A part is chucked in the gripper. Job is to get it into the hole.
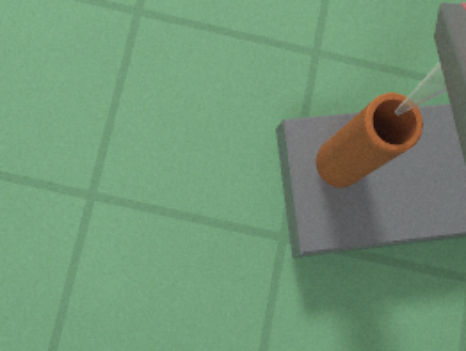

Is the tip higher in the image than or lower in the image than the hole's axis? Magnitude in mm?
higher, 1.3 mm
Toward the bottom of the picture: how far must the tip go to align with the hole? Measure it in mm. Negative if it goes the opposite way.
1.3
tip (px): [397, 112]
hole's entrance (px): [394, 121]
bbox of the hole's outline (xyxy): [372, 99, 416, 144]
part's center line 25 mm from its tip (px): [436, 82]
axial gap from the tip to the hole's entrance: 2.9 mm
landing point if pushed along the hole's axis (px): [393, 115]
